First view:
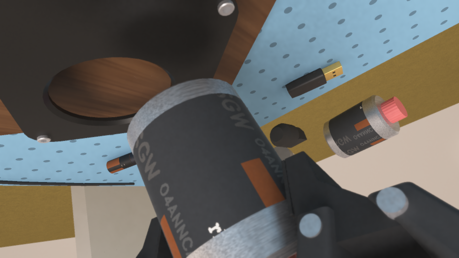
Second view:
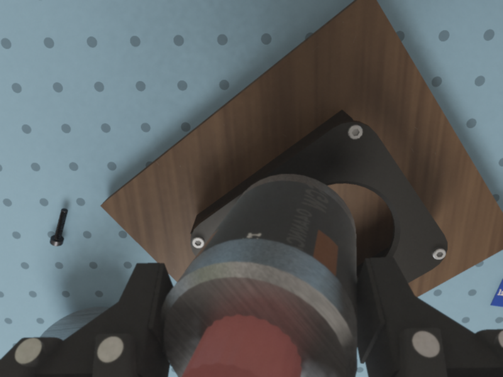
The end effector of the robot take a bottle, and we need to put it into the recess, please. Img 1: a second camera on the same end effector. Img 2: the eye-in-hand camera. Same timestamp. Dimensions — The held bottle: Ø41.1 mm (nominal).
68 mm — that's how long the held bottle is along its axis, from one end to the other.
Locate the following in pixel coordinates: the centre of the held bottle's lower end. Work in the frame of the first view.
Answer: (183,117)
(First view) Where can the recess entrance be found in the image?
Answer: (115,97)
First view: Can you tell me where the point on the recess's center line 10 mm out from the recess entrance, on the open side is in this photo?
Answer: (119,120)
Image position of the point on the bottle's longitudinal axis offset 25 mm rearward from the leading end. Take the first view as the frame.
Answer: (214,176)
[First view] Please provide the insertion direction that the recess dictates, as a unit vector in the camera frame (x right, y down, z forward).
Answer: [-0.28, -0.89, 0.37]
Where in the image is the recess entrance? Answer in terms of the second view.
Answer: (339,237)
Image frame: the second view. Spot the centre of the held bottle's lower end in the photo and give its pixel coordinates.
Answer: (291,230)
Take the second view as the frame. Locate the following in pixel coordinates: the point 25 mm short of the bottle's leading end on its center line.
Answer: (278,271)
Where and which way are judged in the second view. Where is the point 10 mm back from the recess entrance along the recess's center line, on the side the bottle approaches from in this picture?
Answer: (344,251)
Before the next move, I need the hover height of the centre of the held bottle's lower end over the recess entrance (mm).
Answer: 16.1
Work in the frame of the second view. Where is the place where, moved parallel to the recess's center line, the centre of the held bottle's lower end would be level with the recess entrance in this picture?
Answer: (288,210)
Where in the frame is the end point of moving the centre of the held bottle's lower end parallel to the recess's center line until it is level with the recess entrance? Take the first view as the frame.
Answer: (174,79)
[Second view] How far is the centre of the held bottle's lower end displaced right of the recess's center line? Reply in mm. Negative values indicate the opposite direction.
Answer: -15.2
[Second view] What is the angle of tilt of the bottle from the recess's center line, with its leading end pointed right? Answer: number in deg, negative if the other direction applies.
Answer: +12
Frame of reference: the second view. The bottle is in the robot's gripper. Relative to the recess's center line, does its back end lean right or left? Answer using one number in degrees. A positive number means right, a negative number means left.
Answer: -12
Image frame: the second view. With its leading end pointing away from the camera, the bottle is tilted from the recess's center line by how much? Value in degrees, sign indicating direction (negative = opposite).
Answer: +5
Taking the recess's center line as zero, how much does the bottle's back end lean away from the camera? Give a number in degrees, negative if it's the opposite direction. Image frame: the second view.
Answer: -5
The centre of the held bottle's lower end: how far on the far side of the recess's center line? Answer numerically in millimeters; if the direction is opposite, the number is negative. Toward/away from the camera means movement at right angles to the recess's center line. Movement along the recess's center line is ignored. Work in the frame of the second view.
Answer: -16.9
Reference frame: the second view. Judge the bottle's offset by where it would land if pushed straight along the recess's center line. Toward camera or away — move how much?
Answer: 16.9 mm away from the camera.
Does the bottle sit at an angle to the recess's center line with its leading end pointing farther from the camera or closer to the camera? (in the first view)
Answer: farther
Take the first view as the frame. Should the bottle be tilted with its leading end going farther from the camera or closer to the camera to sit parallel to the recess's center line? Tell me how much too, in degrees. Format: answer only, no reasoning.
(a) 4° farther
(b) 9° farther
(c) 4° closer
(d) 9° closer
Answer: d
